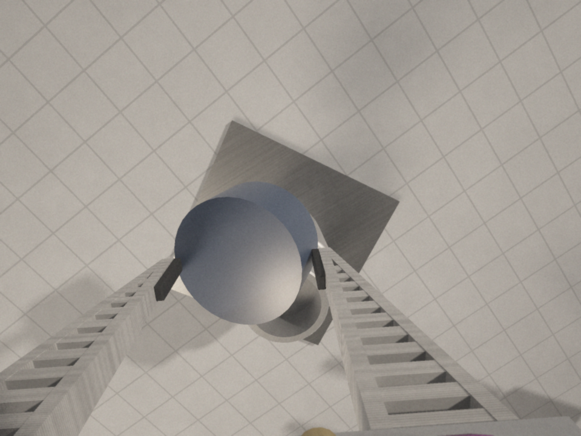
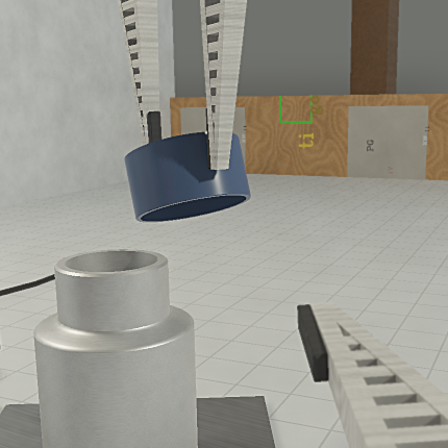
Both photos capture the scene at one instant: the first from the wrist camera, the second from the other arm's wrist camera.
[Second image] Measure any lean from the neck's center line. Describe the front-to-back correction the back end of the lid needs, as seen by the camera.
Leaning toward the camera

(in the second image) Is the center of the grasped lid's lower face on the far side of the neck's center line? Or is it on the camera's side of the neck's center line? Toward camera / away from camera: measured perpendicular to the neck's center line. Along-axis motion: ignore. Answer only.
Far side

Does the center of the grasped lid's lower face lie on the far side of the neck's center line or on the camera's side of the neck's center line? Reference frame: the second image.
Far side

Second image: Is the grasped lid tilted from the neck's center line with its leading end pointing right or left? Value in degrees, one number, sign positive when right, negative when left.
9

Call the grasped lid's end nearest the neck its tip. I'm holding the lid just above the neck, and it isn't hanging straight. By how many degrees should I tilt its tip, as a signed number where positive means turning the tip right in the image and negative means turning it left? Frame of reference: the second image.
-9°

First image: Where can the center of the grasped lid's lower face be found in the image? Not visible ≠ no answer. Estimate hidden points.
(260, 238)

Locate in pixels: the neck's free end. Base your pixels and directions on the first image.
(285, 306)

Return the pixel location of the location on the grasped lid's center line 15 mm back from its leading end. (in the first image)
(245, 253)

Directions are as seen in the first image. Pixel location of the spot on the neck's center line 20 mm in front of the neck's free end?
(288, 331)

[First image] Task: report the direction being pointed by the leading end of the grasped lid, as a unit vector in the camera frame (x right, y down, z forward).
[0.28, -0.30, 0.91]

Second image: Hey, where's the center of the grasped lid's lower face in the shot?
(193, 208)

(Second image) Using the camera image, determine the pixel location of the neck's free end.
(111, 260)

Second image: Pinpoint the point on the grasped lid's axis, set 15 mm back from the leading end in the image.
(186, 171)

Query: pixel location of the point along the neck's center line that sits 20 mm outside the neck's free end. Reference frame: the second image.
(108, 204)

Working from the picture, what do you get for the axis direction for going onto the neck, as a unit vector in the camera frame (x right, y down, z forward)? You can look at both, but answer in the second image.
[0.02, 0.98, 0.21]

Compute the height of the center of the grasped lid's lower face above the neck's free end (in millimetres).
14

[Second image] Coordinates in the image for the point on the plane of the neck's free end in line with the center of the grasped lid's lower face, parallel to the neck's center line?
(194, 243)

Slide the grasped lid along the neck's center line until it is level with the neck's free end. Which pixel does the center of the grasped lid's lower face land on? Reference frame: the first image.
(261, 227)

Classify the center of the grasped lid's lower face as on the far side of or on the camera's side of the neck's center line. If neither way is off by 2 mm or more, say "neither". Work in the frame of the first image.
Camera's side

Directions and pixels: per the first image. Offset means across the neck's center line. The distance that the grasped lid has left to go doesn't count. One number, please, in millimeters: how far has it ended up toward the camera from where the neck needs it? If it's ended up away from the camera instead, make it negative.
+38 mm
